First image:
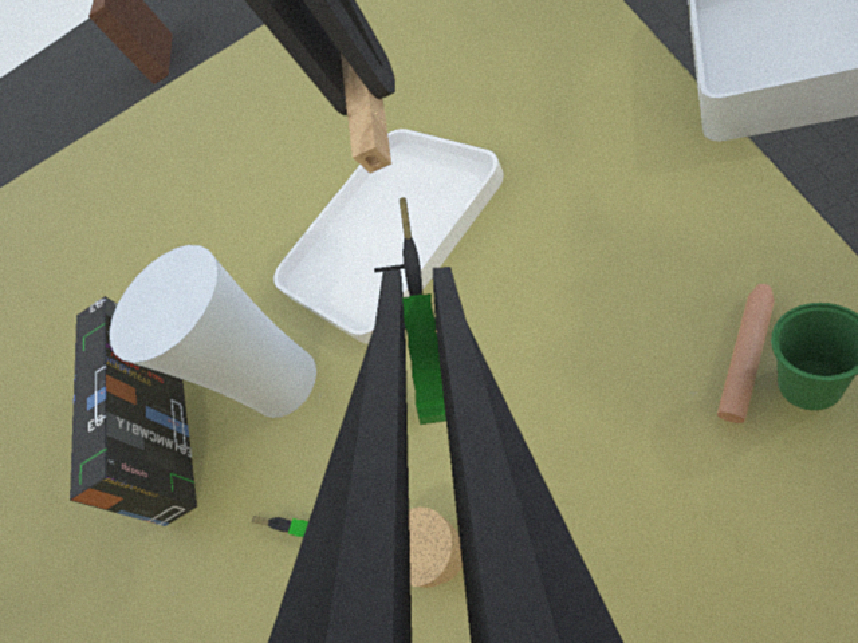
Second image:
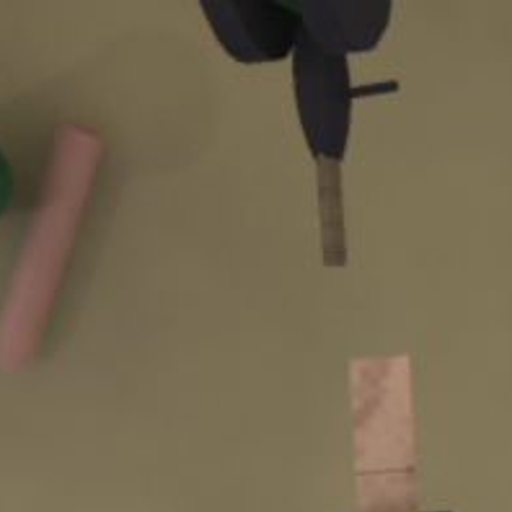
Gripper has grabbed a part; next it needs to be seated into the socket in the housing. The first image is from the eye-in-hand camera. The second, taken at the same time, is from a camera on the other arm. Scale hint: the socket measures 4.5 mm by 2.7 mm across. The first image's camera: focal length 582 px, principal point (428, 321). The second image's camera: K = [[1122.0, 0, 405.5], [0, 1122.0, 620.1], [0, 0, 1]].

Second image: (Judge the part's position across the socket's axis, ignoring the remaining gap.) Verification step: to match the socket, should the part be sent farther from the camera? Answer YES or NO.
NO
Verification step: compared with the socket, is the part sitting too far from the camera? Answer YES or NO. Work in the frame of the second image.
YES
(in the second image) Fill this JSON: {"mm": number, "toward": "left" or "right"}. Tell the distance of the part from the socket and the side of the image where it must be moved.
{"mm": 5, "toward": "right"}
